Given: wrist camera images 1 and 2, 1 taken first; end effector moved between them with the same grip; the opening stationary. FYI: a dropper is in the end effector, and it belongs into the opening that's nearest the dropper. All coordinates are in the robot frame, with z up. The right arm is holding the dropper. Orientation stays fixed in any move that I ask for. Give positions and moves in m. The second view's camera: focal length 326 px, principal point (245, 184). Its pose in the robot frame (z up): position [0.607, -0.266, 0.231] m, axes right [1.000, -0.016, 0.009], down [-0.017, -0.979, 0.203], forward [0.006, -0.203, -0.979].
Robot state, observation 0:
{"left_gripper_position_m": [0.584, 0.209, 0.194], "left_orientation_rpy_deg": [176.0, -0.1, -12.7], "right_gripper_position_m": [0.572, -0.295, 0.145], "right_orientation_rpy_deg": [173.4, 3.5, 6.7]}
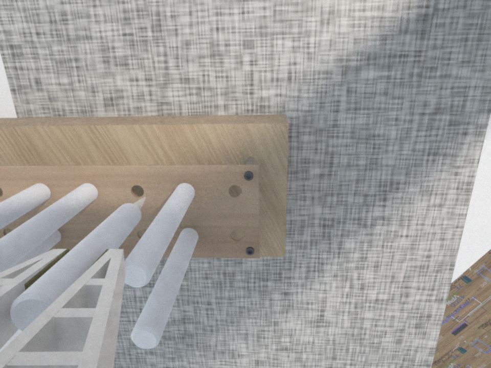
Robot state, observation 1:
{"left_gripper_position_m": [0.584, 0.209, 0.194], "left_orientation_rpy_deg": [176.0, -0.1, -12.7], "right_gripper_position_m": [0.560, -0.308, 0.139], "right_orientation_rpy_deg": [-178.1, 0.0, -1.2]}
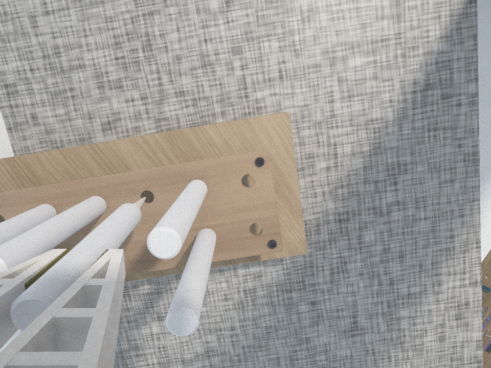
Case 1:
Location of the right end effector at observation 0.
[0.572, -0.295, 0.145]

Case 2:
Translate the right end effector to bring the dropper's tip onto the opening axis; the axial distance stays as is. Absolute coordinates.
[0.561, -0.307, 0.139]
